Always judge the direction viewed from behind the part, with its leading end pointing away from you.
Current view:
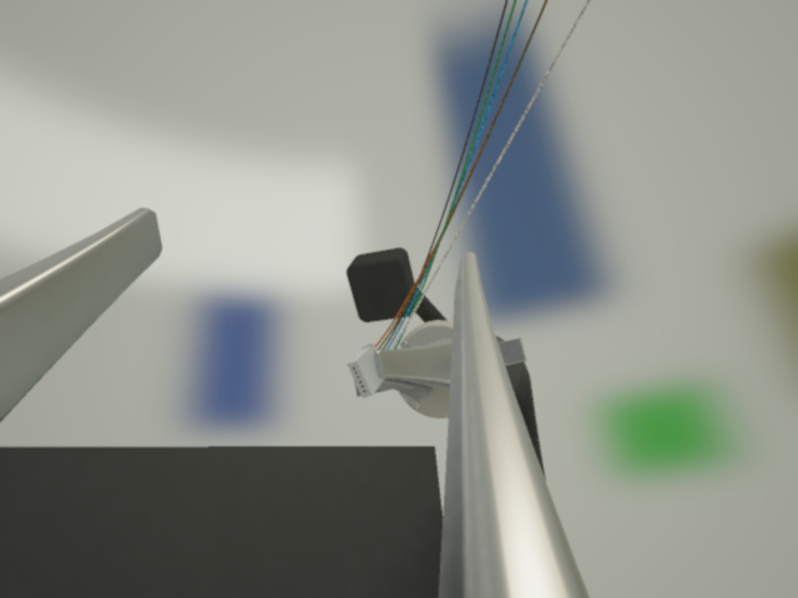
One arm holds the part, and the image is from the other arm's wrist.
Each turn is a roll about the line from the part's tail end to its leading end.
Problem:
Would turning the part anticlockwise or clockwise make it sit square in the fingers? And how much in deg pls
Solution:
6° anticlockwise
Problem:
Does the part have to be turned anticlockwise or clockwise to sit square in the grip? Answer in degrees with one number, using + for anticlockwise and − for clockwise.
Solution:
6
